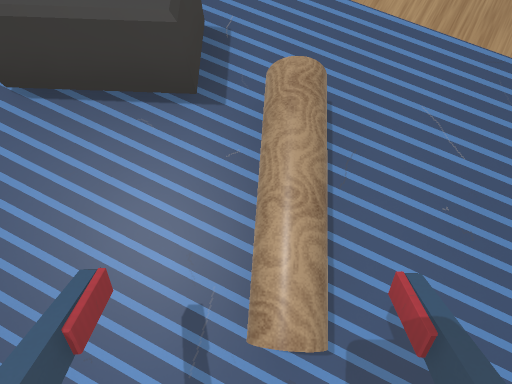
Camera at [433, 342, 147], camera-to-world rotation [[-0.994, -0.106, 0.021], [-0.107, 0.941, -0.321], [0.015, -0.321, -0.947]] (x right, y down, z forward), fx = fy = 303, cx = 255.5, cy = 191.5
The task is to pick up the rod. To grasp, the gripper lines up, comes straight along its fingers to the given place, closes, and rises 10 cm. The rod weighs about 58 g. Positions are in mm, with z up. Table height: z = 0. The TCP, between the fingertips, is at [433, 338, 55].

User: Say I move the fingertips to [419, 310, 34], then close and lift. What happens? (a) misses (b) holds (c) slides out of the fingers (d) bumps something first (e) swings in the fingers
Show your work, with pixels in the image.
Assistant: Open fingertips: [190, 208] and [401, 211]
Their height above the table: 34 mm
Way in: clear.
The fingers overlap it by 1 mm from their tips.
They meet a corner or a slope.
That's too steep for friction to hold.
Answer: c
